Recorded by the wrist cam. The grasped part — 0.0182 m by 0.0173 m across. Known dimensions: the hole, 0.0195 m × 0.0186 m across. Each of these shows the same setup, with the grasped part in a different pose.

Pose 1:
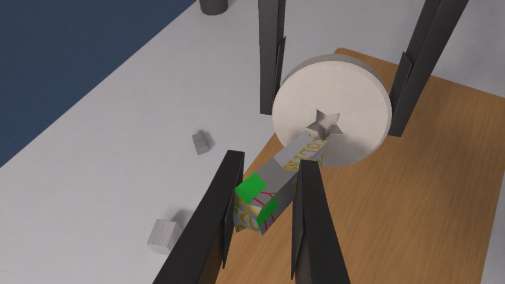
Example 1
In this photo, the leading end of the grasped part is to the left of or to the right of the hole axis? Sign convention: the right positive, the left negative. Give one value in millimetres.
-6

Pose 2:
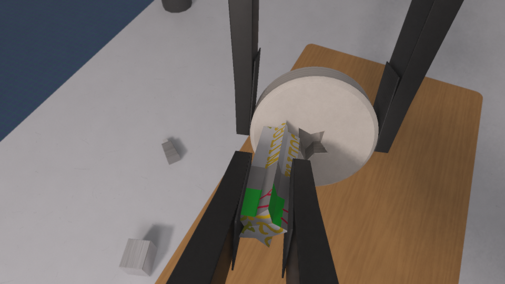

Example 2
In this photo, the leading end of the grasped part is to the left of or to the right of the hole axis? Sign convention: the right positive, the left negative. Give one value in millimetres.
-14

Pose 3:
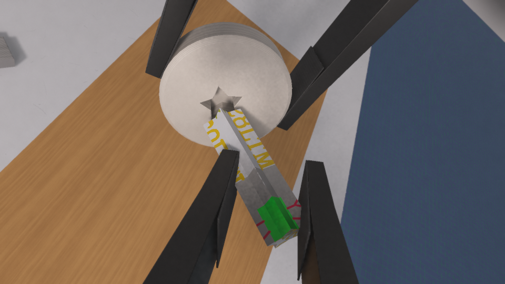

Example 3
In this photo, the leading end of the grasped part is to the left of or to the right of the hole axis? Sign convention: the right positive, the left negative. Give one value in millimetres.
0

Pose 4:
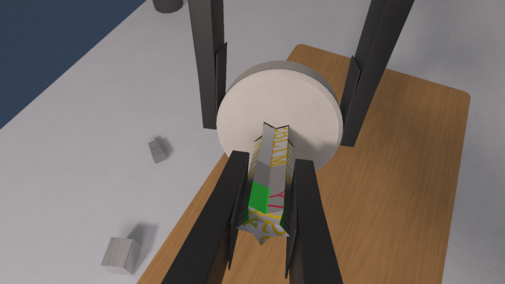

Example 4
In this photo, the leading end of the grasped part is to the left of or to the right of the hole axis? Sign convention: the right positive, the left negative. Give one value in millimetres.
0

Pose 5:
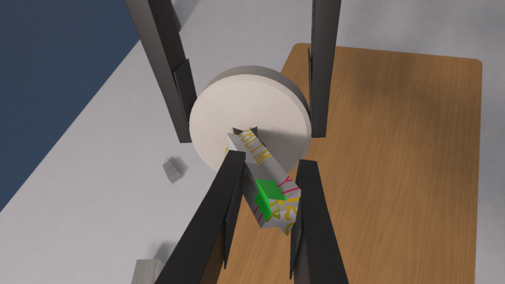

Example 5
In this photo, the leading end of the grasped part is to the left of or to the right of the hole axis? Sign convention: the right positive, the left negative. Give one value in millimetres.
-3

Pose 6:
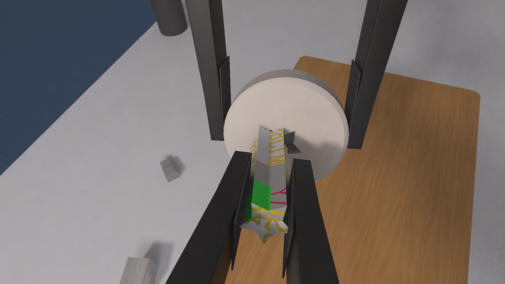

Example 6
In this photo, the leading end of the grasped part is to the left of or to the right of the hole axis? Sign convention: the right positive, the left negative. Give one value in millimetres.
-6

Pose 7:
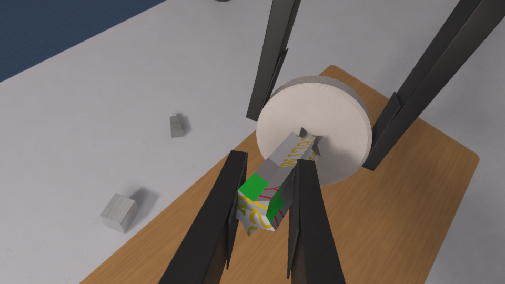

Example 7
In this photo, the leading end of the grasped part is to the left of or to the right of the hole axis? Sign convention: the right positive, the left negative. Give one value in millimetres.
-2

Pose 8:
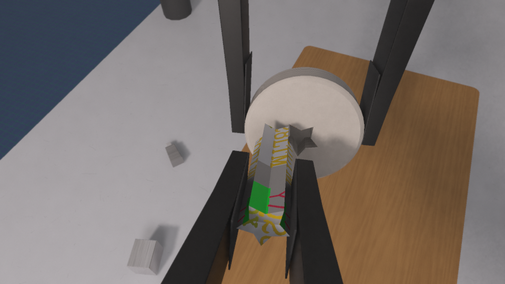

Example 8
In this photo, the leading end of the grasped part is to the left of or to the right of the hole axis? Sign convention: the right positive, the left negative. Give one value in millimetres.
-12
